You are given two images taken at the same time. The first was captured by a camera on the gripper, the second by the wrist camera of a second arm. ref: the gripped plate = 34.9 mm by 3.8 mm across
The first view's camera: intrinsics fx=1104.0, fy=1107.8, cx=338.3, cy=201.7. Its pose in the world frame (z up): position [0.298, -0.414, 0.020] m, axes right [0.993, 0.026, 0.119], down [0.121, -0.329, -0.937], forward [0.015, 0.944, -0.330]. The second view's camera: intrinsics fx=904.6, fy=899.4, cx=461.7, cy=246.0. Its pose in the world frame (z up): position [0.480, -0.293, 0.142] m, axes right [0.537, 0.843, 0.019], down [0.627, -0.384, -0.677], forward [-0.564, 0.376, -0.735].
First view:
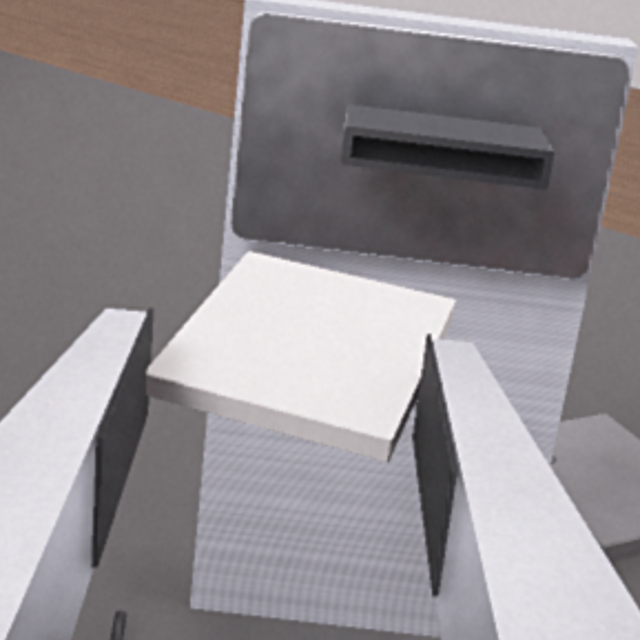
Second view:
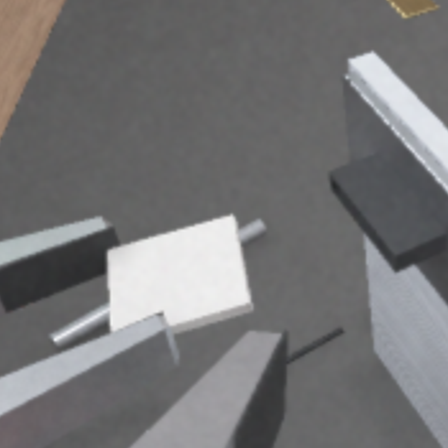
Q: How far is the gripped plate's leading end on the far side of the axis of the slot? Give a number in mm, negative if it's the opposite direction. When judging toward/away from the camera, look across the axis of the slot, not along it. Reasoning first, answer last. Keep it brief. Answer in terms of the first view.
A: The first view: leading end at (348, 285), slot at (447, 158)
The second view: leading end at (242, 261), slot at (361, 220)
Let g be the gap along the axis, d the offset away from the first view's camera, and s the offset to the right in the first view
s ≈ -18.5 mm
In the first view it looks 16.3 mm out along the axis: 0.3 g + 0.94 d + 0.15 s = 16.3
In the second view it looks 35.4 mm out along the axis: 0.96 g + 0.17 d - 0.24 s = 35.4
Solving: g = 30.4 mm, d = 10.6 mm
=> 10.6

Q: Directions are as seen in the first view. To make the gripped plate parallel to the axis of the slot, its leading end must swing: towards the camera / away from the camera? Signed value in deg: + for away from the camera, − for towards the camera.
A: 4

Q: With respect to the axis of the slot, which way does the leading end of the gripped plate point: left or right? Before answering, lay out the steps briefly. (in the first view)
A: Leading end at (348, 285)
30 mm back along its center line: (283, 386)
If it were straight, that would be at (344, 373)
The difference has a component of 63.5 px left
At about 7.28 px/mm, that's 63.5 / 7.28 = 8.7 mm
Its tail end leans asin(8.7 / 30) = 17° that way, so its leading end points right
=> right
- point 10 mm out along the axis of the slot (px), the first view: (451, 174)
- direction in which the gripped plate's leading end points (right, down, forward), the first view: [0.31, -0.40, 0.86]
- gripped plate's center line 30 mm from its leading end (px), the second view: (138, 291)
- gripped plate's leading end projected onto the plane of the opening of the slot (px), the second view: (338, 221)
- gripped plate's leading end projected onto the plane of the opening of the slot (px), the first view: (351, 219)
